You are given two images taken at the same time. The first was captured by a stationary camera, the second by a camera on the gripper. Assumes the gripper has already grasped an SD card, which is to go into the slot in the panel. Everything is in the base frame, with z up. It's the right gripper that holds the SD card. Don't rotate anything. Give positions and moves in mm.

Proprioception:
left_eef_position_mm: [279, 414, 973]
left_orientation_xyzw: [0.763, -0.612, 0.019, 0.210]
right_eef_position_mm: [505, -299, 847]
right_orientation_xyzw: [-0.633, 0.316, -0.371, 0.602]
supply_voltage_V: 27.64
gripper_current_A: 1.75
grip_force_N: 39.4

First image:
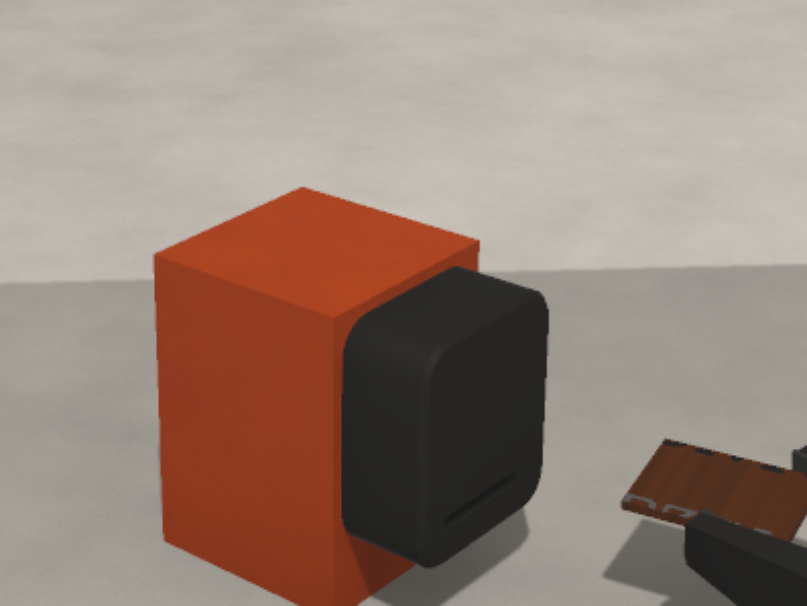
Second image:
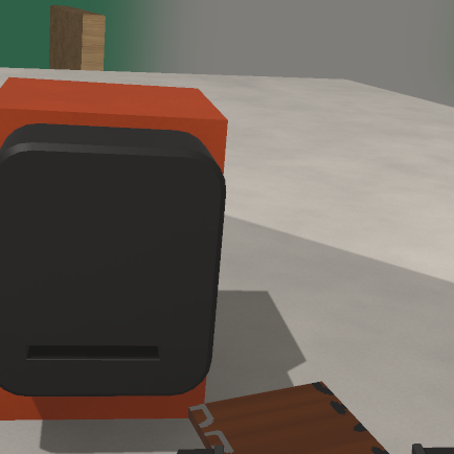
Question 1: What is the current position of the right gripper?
[505, -299, 847]

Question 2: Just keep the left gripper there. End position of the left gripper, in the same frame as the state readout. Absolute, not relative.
[279, 414, 973]
